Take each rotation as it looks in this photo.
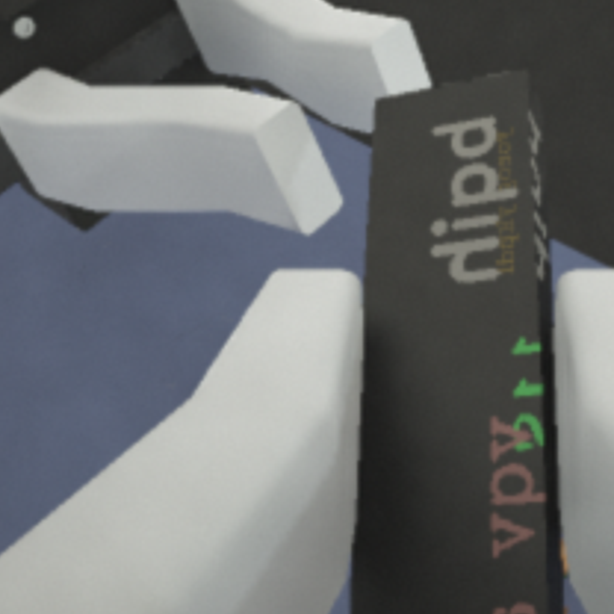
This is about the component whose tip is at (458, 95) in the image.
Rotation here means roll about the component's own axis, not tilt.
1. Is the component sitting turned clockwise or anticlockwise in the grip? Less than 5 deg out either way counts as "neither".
Anticlockwise
